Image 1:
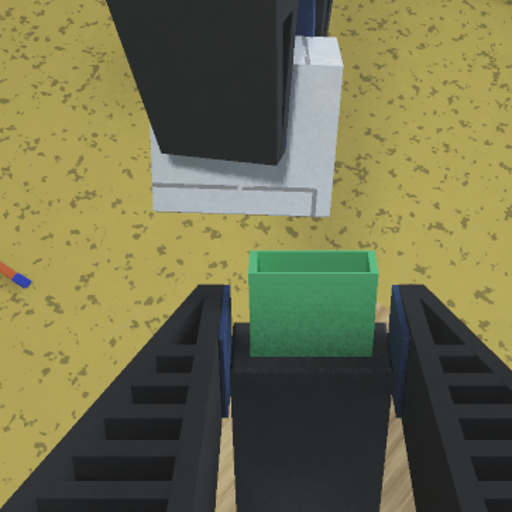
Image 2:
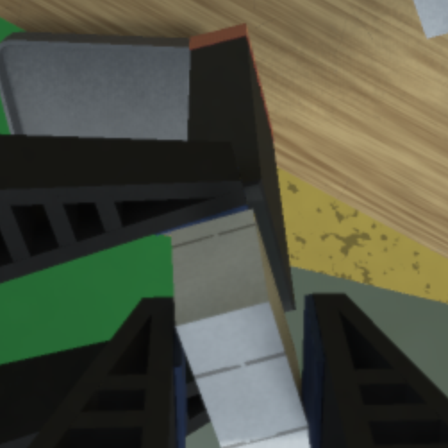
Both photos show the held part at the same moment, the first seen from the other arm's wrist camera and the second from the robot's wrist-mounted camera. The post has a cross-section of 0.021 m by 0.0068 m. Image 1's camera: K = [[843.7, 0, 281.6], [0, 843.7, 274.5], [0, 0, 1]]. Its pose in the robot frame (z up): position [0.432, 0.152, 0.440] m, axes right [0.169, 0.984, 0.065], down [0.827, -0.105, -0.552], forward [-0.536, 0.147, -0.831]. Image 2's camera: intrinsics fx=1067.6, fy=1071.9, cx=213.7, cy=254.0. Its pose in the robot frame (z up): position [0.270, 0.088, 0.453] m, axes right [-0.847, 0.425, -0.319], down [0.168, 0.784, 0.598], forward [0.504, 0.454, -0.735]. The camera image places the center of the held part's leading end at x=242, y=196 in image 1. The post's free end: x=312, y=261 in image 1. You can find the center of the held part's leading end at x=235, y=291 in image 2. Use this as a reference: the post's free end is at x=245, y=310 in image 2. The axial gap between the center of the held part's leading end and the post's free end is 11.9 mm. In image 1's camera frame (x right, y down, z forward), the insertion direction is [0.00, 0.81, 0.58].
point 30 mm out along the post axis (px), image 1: x=317, y=89
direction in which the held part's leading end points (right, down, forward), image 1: [-0.05, 0.83, 0.55]
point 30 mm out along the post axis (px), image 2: x=252, y=425
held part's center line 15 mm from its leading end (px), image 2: x=243, y=351
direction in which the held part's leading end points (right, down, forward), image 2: [-0.06, -0.53, 0.85]
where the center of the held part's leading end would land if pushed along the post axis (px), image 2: x=233, y=252
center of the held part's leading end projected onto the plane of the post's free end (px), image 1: x=244, y=258
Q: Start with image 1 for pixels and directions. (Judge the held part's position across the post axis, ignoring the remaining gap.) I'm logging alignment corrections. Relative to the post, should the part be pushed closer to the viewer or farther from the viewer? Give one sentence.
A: It should be pushed closer to the viewer.
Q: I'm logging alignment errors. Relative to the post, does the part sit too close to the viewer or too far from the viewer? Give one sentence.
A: It sits too far from the viewer.
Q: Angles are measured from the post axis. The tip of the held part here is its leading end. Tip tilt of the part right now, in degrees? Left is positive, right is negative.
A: +3°
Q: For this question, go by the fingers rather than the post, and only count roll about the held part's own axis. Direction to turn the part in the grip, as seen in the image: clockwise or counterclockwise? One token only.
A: clockwise
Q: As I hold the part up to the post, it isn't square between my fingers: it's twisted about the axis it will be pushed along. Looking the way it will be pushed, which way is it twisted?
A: Counterclockwise
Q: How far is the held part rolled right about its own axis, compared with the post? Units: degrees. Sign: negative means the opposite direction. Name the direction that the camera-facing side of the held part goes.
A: 1
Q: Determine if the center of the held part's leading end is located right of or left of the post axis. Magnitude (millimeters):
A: 11.3 mm left
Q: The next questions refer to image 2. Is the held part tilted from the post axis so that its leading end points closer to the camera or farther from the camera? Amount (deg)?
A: 2 degrees closer
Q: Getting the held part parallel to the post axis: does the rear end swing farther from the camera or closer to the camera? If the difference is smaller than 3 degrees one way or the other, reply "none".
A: none
